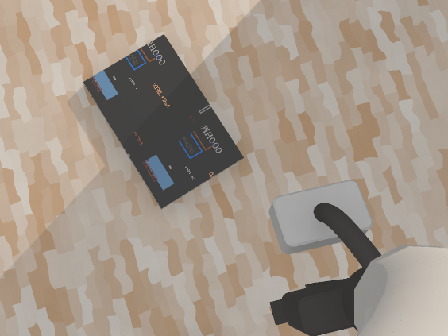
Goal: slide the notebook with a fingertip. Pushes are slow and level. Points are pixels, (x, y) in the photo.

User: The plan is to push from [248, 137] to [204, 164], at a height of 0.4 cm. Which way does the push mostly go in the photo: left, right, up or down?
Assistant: left

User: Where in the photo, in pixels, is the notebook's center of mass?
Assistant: [162, 120]

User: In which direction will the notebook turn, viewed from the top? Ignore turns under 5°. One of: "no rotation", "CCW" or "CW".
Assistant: CW
